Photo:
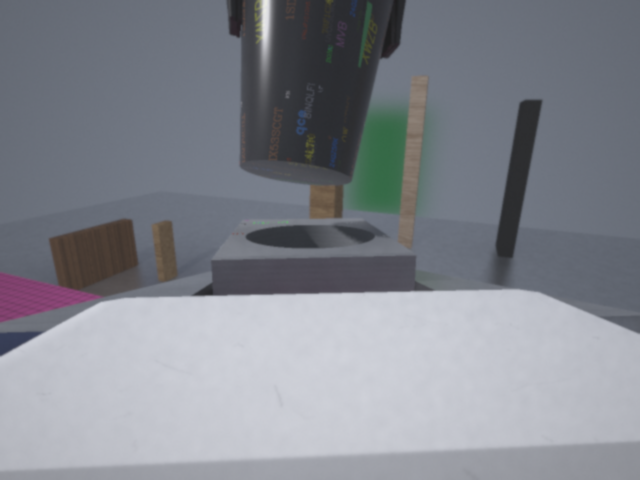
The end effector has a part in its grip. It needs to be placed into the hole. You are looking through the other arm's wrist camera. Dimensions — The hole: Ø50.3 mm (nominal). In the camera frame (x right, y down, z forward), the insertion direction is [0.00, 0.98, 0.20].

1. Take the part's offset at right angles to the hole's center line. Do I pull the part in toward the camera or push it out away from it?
Pull it in toward the camera, 8 mm.
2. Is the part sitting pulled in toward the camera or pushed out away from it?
Pushed out away from the camera, 8 mm.
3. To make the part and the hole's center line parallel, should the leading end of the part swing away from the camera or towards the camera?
away
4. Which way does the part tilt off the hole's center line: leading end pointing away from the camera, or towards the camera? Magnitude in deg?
towards, 12 degrees
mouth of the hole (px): x=310, y=234
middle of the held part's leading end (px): x=296, y=174
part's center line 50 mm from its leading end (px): x=311, y=51
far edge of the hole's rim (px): x=309, y=224
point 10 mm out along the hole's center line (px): x=310, y=209
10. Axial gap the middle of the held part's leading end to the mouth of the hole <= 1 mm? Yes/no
no
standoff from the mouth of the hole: 23 mm
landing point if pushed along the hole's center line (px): x=297, y=231
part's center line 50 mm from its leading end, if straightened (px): x=294, y=38
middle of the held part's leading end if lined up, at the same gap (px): x=310, y=175
